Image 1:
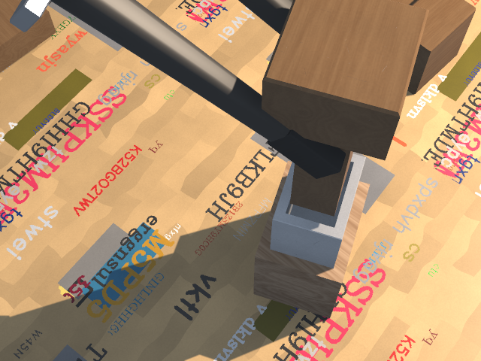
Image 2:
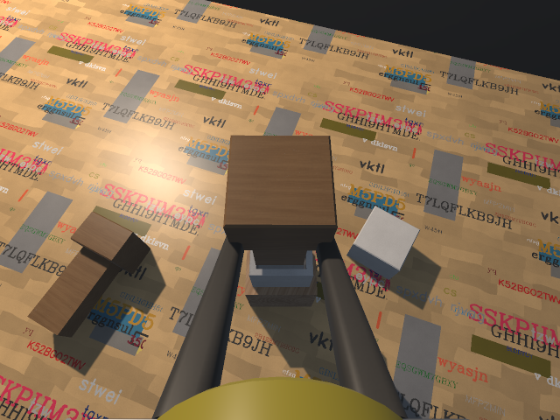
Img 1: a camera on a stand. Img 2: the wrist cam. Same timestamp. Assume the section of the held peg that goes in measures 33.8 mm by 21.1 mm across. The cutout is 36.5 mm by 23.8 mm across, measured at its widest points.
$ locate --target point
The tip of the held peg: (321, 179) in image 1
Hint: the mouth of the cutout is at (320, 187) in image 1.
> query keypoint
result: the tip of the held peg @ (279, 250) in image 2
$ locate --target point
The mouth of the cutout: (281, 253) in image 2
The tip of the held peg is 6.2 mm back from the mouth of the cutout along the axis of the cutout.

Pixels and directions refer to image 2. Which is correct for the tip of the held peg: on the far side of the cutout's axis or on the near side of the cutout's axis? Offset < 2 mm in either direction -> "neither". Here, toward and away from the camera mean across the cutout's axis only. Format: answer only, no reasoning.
neither
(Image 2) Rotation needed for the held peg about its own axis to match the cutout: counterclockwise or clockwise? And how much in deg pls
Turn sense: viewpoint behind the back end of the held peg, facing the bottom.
0°
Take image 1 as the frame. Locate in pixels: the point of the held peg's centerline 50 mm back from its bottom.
(332, 122)
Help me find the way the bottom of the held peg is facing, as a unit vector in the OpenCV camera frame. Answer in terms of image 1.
[0.01, 0.46, 0.89]
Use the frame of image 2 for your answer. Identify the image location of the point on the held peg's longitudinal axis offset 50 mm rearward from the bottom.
(279, 223)
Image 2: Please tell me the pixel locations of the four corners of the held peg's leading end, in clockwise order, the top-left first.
(256, 237), (302, 237), (303, 265), (255, 265)
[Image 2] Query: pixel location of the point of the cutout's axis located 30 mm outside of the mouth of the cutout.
(281, 238)
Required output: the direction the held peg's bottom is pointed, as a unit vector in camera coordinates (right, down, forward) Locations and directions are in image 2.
[0.00, 0.43, 0.90]
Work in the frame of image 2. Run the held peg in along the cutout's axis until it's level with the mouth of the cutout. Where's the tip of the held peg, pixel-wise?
(279, 253)
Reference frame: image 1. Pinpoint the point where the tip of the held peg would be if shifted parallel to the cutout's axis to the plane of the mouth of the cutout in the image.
(320, 185)
